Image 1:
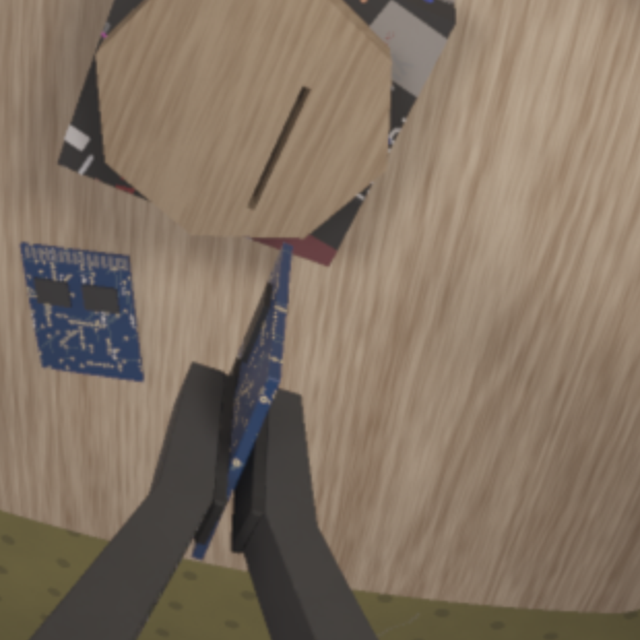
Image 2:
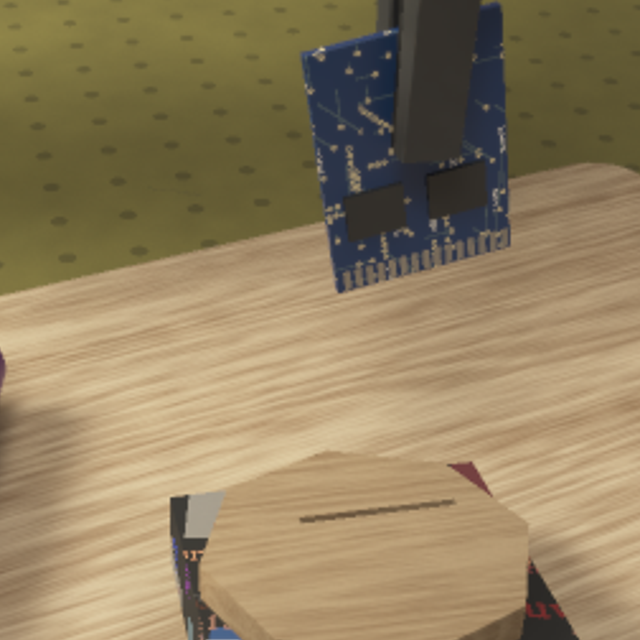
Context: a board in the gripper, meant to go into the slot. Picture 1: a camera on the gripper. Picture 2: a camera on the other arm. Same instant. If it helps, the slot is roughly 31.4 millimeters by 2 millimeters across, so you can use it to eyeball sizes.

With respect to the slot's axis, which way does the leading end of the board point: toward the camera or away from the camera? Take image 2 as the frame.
Away
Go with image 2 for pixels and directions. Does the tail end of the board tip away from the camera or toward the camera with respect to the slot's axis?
Toward
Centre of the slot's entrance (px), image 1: [277, 150]
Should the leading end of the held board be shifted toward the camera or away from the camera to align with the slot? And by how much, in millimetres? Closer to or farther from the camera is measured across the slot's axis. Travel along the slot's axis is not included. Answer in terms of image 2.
Toward, 1.6 mm
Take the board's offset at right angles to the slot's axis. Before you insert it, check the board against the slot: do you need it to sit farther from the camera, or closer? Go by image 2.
Closer
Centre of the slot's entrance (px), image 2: [378, 511]
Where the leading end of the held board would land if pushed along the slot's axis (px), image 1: [268, 169]
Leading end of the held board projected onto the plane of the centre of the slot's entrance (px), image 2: [402, 508]
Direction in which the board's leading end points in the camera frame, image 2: [0.16, 0.72, 0.68]
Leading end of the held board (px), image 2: [423, 268]
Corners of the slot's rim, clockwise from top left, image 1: [302, 85], [311, 89], [254, 210], [246, 207]
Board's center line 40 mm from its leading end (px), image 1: [234, 465]
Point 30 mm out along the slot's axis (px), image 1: [270, 231]
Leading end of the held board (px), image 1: [254, 324]
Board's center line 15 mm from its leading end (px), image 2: [416, 191]
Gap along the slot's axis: 50.9 mm
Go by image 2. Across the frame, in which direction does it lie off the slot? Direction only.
right
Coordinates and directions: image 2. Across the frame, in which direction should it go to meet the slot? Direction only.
left
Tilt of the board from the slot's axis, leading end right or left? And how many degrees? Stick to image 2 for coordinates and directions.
Right, 9°
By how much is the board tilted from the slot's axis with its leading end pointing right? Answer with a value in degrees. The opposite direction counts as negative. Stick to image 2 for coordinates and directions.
9
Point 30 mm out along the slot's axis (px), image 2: [388, 376]
